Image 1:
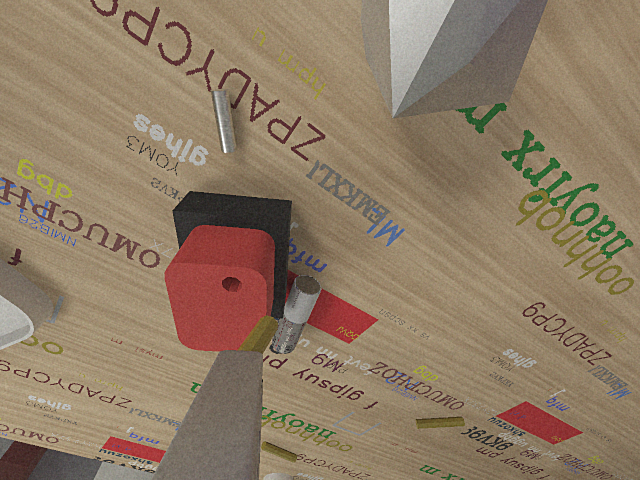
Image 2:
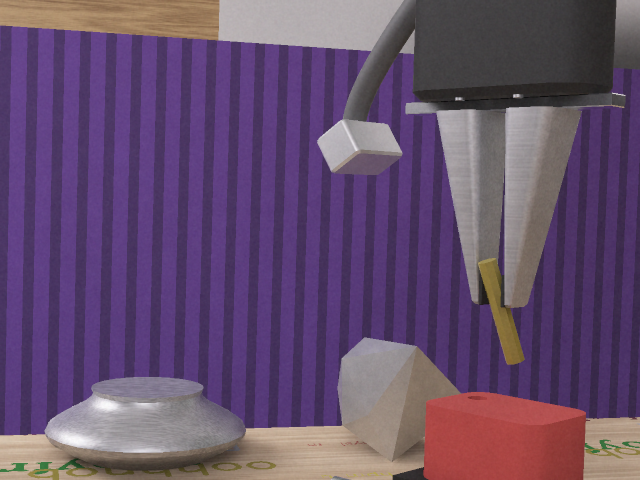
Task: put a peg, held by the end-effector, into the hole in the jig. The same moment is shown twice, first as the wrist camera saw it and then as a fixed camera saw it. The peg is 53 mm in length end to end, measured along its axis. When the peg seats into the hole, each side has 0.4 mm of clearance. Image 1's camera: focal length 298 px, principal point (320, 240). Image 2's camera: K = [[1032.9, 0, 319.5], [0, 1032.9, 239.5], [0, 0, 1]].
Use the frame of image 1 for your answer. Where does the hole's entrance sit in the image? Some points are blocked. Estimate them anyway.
(232, 284)
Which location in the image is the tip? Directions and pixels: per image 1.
(269, 323)
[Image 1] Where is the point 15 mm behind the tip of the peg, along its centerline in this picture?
(254, 345)
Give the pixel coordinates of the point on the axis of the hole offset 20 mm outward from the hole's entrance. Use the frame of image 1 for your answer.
(221, 314)
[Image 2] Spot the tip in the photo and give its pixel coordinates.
(515, 361)
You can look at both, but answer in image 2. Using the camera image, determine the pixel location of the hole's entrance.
(477, 398)
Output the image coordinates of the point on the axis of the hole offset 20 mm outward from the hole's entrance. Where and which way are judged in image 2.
(479, 357)
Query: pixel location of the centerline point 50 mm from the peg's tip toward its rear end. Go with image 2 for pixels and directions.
(488, 266)
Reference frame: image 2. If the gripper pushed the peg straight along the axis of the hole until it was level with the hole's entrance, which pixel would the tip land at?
(514, 395)
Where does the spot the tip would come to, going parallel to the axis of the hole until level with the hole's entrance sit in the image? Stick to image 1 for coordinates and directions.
(273, 298)
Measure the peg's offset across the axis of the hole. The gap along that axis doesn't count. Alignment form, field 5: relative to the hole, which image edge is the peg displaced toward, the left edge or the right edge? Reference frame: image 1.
Right edge
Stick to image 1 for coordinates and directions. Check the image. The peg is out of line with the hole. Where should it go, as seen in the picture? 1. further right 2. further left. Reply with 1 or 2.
2
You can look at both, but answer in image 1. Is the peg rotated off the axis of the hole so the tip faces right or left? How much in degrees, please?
right, 17.6°
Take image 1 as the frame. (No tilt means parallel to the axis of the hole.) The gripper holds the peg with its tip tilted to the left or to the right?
The tip is tilted to the right.
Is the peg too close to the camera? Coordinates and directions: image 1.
No.
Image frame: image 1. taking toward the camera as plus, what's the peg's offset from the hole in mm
-2.9 mm
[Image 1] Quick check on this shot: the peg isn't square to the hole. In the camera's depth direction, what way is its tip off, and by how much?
Away from the camera, 7.2°
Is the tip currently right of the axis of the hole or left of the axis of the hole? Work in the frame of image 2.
right
